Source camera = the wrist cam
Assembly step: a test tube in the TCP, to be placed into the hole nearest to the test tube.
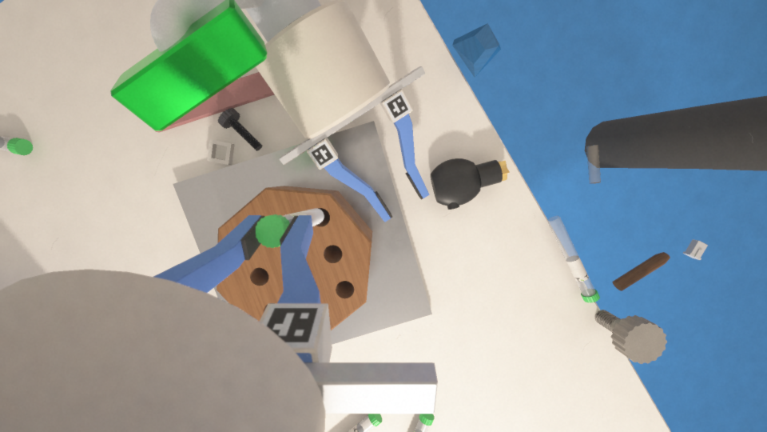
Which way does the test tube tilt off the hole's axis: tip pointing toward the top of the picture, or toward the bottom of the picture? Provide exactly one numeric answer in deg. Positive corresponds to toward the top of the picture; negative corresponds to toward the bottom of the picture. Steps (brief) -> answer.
Tip at (316,216)
50 mm back along its center line: (297,222)
If it were straight, that would be at (299,226)
The difference has a component of 4.2 px toward the top of the picture
At about 1.68 px/mm, that's 4.2 / 1.68 = 2.5 mm
Its back end leans asin(2.5 / 50) = 3° that way, so its tip points toward the bottom of the picture
=> -3
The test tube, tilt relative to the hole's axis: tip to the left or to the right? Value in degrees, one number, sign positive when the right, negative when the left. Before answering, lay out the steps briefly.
Tip at (316,216)
50 mm back along its center line: (297,222)
If it were straight, that would be at (299,226)
The difference has a component of 1.9 px to the left
At about 1.7 px/mm, that's 1.9 / 1.7 = 1.1 mm
Its back end leans asin(1.1 / 50) = 1° that way, so its tip points to the right
=> 1
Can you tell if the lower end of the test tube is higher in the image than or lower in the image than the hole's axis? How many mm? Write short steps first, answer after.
Tip at (316,216), hole at (320,217)
Gap along the axis ≈ 11.9 mm
Pushed straight in, it lands at (319,214)
Its miss has a component of 3.3 px toward the top of the picture
Scale that way ≈ 1.26 px/mm
Offset = 3.3 / 1.26 = 2.6 mm
=> higher, 2.6 mm
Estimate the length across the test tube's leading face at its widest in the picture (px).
14 px
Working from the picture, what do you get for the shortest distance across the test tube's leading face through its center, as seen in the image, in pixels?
14 px
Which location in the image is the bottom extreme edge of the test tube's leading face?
(316,223)
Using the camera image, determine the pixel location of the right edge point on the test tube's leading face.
(323,216)
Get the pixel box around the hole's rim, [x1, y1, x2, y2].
[311, 208, 330, 226]
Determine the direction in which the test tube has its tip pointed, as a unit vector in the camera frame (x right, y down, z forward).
[0.00, -0.08, 1.00]
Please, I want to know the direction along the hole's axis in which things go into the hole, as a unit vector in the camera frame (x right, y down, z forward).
[-0.02, -0.13, 0.99]
